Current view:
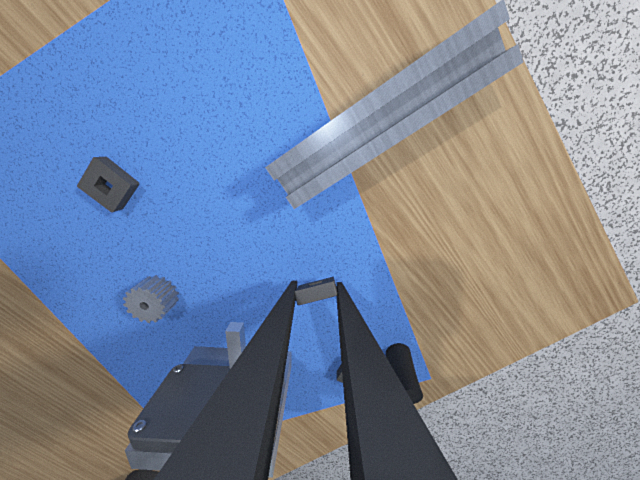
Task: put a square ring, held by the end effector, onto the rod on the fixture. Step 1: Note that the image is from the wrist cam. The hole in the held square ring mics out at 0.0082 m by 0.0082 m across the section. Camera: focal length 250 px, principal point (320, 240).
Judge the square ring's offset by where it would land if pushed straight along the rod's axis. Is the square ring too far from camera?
Yes
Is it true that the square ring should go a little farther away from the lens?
No
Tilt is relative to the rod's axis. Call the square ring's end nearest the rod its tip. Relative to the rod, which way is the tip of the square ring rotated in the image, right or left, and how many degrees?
Right, 13 degrees
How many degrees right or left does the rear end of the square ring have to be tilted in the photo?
13° right.
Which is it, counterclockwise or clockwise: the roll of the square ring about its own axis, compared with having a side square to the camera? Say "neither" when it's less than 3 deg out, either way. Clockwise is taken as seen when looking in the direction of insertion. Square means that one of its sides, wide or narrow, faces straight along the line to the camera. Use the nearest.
Clockwise
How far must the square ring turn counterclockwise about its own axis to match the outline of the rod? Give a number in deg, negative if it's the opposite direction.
-1
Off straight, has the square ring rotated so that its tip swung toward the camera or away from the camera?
Toward the camera
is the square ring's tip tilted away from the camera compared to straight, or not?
no
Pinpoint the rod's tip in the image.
(234, 326)
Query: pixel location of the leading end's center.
(318, 296)
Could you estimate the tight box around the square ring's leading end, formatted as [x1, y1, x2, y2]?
[297, 288, 337, 306]
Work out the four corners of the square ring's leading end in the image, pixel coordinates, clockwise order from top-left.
(302, 297), (337, 288), (337, 295), (297, 306)
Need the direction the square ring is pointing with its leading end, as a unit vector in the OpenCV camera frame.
[0.25, 0.97, -0.04]
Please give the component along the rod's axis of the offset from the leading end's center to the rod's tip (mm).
8.2 mm
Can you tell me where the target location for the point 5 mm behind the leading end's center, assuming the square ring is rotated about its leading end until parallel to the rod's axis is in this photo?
(318, 289)
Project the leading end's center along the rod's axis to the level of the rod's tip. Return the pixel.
(318, 308)
